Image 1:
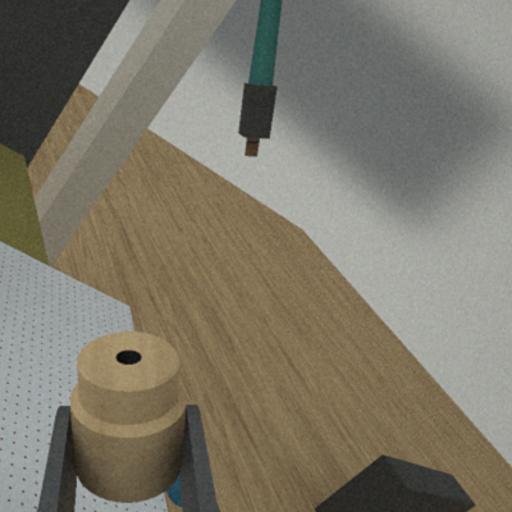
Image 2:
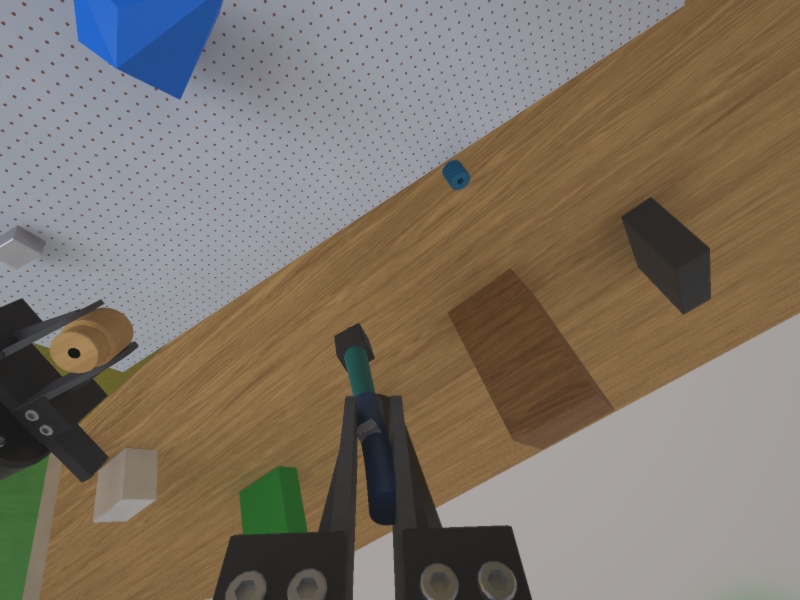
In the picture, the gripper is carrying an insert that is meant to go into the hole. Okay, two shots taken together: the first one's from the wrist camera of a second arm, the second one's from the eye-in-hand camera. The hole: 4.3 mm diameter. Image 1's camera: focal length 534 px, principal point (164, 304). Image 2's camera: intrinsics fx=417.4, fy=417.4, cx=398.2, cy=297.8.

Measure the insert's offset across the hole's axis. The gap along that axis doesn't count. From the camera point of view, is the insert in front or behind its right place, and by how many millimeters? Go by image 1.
Behind, 98 mm
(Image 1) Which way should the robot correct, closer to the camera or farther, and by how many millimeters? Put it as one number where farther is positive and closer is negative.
-98 mm
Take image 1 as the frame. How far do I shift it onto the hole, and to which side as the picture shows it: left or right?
23 mm to the left
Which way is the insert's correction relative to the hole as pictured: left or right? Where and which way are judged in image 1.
Left
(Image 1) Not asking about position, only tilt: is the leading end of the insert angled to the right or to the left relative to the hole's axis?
left
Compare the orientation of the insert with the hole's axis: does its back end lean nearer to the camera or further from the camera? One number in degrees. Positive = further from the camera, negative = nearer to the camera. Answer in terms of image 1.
4
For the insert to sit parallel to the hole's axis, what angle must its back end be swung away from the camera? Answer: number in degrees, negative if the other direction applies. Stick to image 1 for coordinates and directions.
-4
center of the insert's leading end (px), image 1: (251, 155)
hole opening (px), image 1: (128, 357)
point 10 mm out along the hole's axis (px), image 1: (128, 303)
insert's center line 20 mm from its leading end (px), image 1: (260, 86)
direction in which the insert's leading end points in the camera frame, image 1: [-0.07, 0.90, 0.42]
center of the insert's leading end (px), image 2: (350, 332)
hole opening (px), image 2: (74, 353)
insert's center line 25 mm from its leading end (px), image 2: (357, 362)
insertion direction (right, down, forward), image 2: [-0.11, -0.30, 0.95]
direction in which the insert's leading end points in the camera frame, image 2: [-0.19, -0.30, 0.93]
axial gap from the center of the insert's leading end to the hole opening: 10 mm
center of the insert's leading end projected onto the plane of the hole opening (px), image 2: (350, 321)
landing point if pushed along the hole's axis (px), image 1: (247, 188)
